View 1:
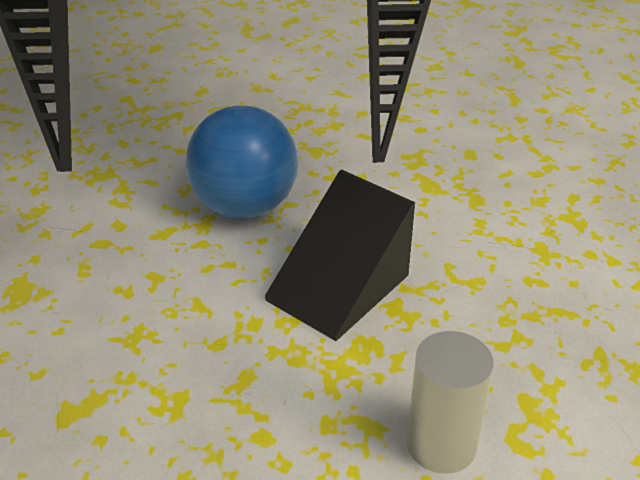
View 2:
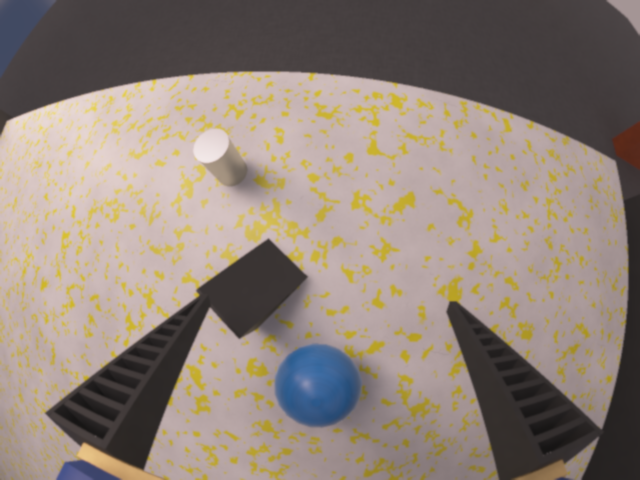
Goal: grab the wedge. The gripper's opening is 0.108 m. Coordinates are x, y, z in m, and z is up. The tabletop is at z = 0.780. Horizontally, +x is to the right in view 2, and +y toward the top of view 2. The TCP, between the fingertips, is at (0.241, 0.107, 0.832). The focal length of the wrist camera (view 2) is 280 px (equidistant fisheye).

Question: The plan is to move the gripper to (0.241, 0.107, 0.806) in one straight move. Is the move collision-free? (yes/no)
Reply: no

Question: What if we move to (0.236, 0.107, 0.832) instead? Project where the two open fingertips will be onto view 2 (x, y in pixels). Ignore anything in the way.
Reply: (200, 299) and (437, 307)

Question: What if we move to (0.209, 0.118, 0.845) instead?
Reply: (138, 270) and (385, 282)
